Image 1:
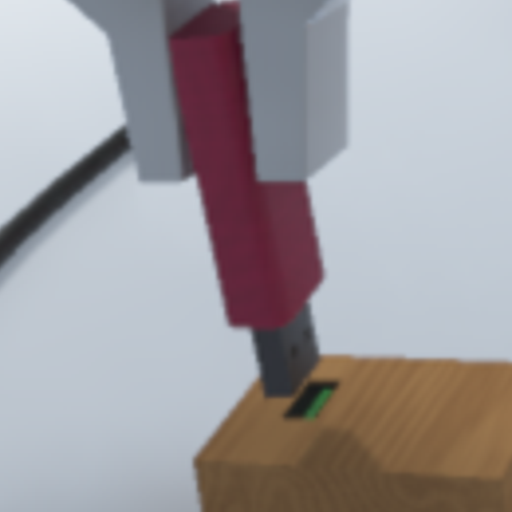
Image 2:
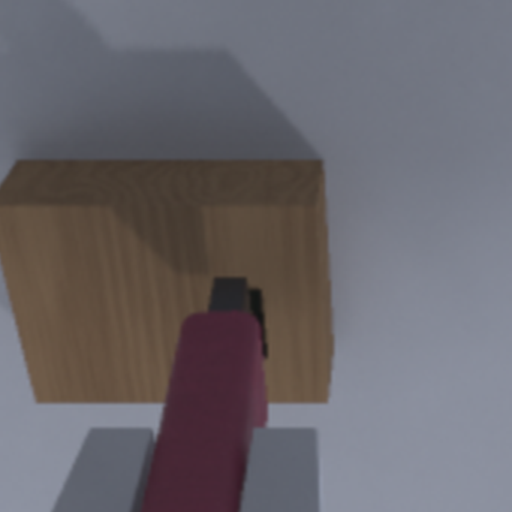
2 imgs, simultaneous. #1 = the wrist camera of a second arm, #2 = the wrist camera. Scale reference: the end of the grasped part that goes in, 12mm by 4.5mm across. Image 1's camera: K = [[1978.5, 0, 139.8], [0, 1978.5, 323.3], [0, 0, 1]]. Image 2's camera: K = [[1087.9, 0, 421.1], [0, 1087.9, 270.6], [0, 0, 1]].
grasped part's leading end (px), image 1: (293, 380)
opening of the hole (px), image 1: (311, 399)
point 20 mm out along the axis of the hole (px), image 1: (294, 272)
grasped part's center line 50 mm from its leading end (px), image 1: (224, 40)
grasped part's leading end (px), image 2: (234, 313)
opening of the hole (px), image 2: (247, 324)
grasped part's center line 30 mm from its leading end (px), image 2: (211, 469)
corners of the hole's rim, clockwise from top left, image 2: (225, 287), (261, 287), (268, 359), (233, 359)
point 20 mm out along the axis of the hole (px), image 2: (226, 416)
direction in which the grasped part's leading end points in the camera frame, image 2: [-0.06, -0.55, 0.84]
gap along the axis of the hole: 6.3 mm
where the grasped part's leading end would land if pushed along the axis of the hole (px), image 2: (240, 287)
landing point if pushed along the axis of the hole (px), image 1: (299, 419)
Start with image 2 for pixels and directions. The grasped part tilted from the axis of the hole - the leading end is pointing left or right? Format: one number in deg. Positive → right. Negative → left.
-3
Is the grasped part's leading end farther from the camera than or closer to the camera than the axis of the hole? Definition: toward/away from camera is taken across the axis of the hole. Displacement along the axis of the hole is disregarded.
closer
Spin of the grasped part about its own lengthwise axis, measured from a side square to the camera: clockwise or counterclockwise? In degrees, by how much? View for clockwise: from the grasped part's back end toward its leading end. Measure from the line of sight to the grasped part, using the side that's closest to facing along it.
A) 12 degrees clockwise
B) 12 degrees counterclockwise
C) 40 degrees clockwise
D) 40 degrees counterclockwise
B
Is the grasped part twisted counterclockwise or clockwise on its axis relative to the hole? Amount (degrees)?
0 degrees
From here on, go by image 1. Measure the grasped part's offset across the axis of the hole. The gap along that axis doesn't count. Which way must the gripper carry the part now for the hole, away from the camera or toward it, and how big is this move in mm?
Away from the camera, 6.1 mm.
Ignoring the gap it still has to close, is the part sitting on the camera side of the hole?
Yes
